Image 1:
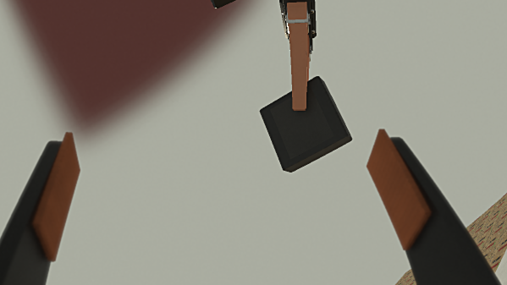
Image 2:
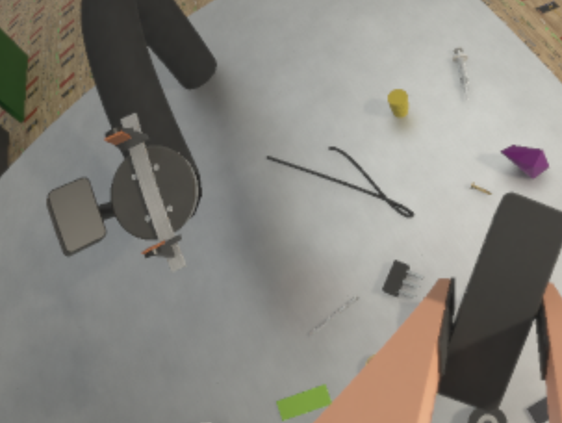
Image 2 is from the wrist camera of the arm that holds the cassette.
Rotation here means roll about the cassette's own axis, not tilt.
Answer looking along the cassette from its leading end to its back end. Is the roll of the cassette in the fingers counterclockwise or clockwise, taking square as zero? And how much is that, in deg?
Counterclockwise, 18.6 degrees
